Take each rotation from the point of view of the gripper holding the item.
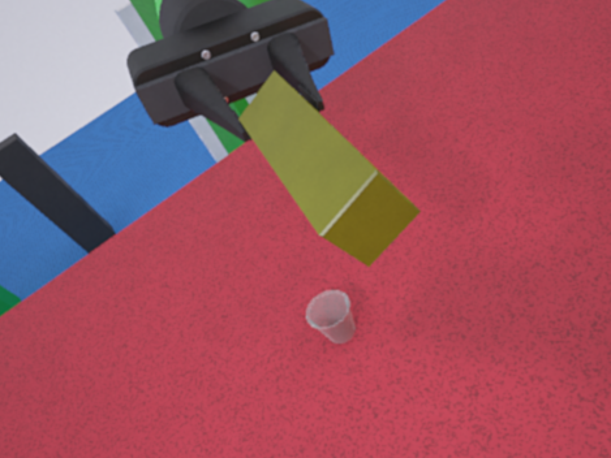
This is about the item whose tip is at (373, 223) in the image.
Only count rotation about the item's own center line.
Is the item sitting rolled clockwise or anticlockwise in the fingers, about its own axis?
Clockwise
